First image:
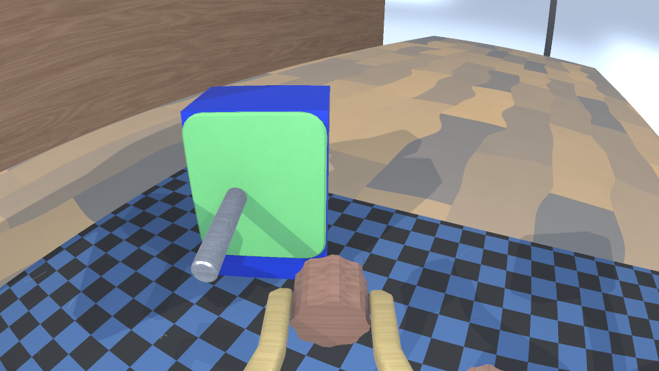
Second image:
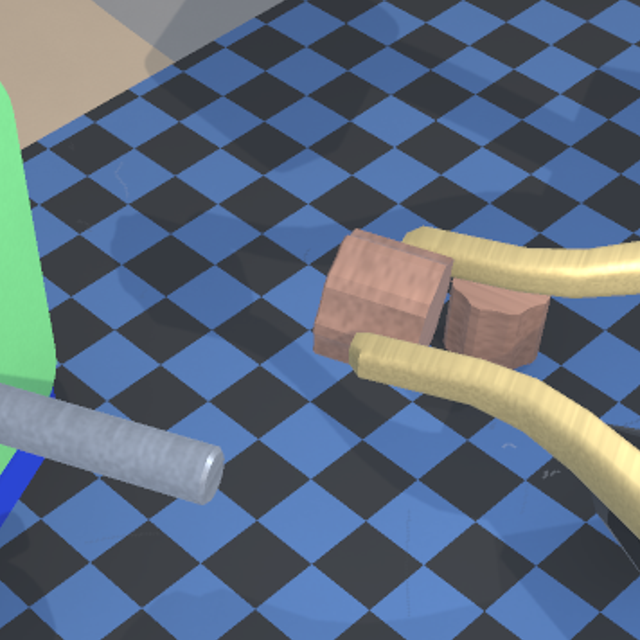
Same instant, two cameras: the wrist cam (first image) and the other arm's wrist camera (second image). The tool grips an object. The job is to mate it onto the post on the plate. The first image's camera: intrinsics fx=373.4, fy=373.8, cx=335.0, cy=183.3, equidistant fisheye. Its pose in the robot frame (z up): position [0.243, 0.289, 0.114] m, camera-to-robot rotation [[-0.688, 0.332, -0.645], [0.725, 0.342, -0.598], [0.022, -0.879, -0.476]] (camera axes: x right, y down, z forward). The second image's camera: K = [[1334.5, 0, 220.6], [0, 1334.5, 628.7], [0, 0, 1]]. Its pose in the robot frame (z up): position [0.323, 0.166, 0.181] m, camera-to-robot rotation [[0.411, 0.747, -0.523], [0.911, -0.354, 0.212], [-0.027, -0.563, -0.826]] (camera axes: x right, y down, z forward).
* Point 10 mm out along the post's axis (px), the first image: (193, 297)
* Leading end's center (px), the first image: (331, 279)
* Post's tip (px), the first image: (203, 273)
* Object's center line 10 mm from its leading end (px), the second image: (398, 311)
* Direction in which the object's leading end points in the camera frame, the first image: [0.00, -0.54, 0.84]

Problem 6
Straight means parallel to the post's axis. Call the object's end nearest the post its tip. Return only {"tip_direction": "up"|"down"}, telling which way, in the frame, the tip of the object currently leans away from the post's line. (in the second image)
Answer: {"tip_direction": "up"}

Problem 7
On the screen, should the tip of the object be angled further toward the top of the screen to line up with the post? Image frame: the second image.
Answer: No

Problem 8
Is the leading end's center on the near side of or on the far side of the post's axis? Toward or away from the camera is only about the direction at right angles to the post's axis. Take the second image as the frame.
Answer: Far side
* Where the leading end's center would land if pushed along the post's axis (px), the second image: (308, 284)
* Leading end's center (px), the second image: (333, 291)
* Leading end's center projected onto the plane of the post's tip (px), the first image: (331, 269)
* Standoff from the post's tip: 3.9 mm
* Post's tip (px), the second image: (214, 477)

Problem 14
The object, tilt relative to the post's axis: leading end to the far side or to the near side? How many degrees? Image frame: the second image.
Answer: 3° to the near side

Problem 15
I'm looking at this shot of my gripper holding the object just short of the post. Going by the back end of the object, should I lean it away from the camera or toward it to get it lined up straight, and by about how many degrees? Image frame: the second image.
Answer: Toward the camera, 3°

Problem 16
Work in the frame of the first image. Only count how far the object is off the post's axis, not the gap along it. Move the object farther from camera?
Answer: Yes

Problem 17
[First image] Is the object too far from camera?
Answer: No

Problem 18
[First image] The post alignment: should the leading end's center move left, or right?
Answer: Left
